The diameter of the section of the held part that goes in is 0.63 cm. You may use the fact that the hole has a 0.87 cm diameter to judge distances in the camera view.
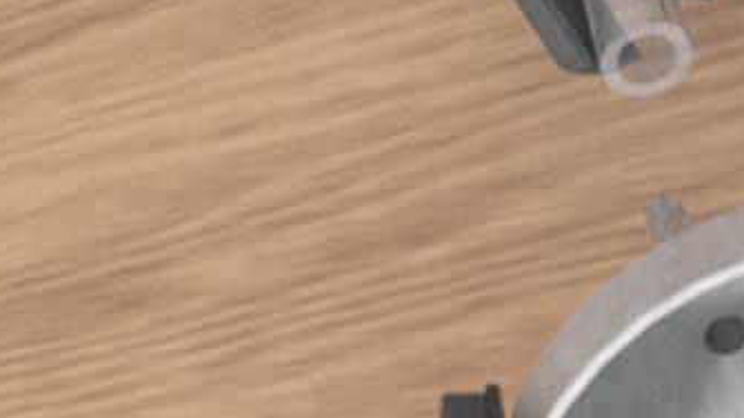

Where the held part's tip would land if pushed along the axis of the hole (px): (622, 59)
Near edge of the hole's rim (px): (640, 36)
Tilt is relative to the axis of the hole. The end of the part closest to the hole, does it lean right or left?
It leans left.
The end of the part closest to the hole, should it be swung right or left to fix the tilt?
It should be swung right.
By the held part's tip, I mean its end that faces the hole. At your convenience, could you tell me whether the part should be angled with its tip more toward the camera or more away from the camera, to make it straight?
Toward
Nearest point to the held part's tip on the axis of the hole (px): (690, 213)
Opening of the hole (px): (647, 60)
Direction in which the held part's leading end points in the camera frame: [-0.01, -0.46, 0.89]
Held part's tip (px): (663, 213)
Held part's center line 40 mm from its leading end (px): (730, 343)
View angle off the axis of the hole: 41°
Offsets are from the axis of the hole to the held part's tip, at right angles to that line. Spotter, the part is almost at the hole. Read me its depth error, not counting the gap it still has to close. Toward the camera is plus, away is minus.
+1.3 mm
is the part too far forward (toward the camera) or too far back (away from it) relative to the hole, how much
too far forward, 1.3 mm
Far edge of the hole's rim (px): (653, 82)
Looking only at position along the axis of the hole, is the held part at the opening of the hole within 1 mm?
No
